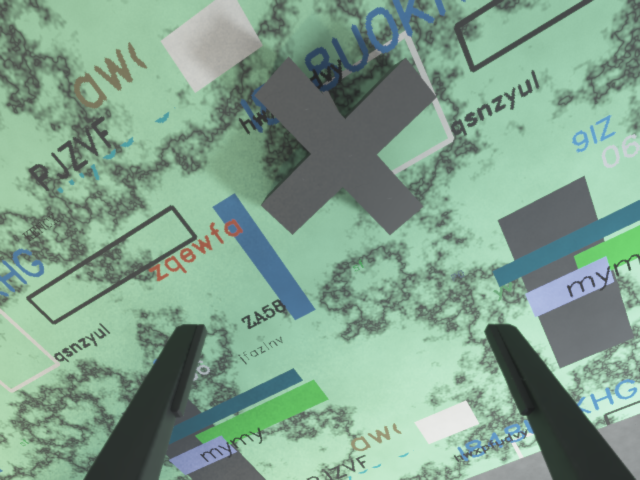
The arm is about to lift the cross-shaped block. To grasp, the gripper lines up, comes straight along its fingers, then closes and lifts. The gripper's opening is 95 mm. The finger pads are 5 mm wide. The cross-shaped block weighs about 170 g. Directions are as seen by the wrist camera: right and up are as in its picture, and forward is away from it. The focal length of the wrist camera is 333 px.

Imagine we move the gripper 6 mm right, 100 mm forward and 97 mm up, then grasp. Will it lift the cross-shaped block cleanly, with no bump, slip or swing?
Yes
